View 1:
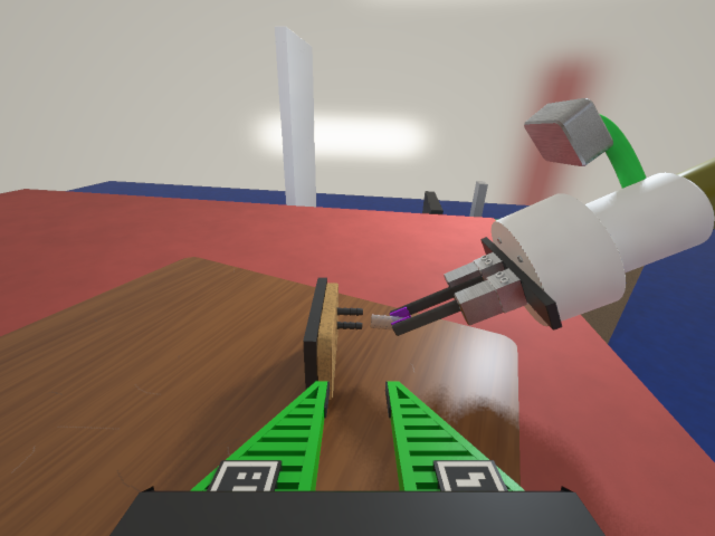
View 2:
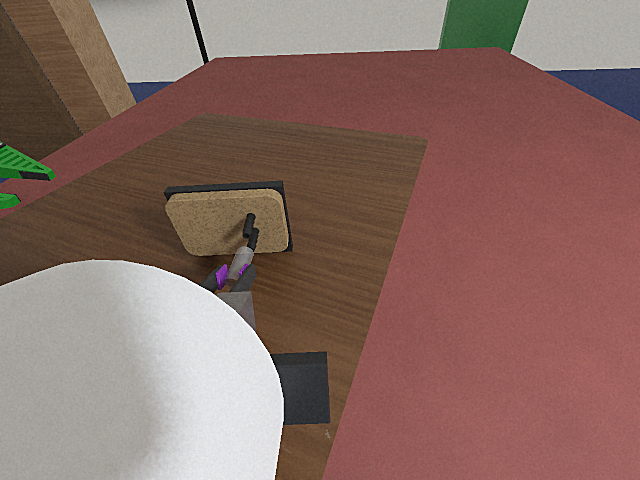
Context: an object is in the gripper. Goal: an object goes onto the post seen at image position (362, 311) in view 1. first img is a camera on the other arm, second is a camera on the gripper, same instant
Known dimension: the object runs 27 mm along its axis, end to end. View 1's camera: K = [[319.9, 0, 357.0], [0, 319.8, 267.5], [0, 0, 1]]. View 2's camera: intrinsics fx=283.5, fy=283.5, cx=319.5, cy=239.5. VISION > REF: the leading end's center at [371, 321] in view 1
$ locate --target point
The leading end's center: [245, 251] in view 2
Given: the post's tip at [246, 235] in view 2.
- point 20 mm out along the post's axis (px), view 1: [388, 312]
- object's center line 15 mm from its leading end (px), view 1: [389, 322]
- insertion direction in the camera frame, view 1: [-1.00, -0.03, -0.02]
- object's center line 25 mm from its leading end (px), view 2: [233, 281]
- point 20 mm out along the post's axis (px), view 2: [240, 257]
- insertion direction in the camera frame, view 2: [-0.02, -0.68, 0.73]
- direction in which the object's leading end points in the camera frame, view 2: [0.10, -0.68, 0.73]
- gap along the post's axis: 7 mm
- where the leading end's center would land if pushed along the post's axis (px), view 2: [247, 244]
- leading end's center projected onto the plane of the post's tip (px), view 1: [362, 320]
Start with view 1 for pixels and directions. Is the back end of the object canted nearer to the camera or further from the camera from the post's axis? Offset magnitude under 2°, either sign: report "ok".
nearer
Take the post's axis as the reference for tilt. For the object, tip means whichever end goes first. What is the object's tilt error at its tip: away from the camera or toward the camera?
The tip is off by 5.8° away from the camera.
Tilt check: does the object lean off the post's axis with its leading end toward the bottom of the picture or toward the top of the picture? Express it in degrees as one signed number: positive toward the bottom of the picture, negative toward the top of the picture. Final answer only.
-3.7
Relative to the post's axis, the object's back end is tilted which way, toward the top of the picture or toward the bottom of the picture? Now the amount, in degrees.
down, 3.7°
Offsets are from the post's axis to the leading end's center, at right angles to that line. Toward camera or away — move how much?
4 mm toward the camera.
